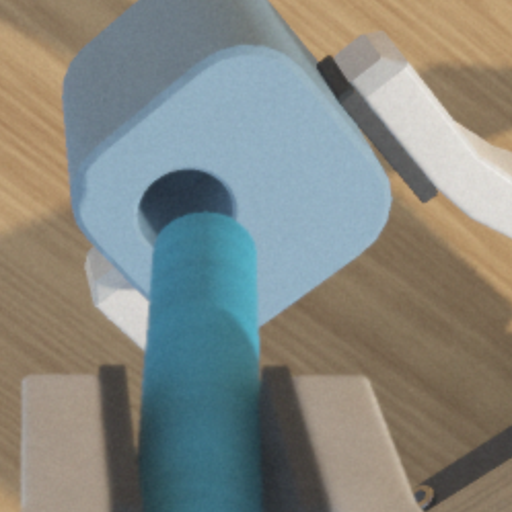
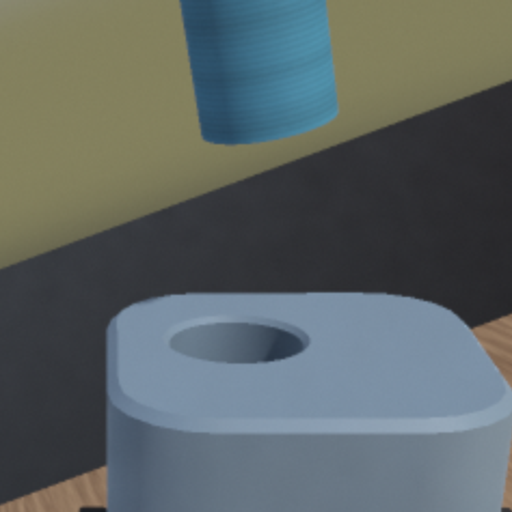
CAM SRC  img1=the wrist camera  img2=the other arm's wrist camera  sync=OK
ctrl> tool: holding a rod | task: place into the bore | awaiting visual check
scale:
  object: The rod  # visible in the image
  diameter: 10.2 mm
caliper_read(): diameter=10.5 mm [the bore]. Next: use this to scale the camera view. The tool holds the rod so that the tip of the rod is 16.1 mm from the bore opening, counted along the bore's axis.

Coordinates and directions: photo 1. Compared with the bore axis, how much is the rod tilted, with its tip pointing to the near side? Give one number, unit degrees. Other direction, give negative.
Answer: 7
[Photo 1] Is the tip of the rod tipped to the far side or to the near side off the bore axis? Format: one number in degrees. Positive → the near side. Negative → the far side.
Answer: 7
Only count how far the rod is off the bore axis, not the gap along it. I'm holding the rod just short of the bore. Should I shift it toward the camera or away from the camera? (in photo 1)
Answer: I should shift it away from the camera.
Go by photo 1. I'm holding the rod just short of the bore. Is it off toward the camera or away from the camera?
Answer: It's off toward the camera.
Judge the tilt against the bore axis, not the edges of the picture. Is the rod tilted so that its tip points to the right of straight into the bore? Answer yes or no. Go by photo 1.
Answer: yes
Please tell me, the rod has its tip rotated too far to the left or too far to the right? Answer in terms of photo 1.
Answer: Too far to the right.
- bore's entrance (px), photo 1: (185, 215)
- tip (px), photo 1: (204, 255)
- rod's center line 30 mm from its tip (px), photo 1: (198, 464)
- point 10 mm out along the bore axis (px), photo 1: (195, 254)
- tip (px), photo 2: (269, 123)
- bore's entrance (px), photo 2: (236, 338)
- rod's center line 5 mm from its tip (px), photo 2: (259, 54)
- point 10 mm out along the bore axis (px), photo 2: (242, 211)
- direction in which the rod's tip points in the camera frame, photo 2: [0.21, 0.85, 0.48]
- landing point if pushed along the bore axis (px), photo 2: (258, 329)
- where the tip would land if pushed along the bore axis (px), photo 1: (186, 190)
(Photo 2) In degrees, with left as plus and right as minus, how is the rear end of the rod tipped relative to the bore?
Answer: +11°
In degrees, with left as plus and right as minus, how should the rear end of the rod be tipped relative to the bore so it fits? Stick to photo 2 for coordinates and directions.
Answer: -11°
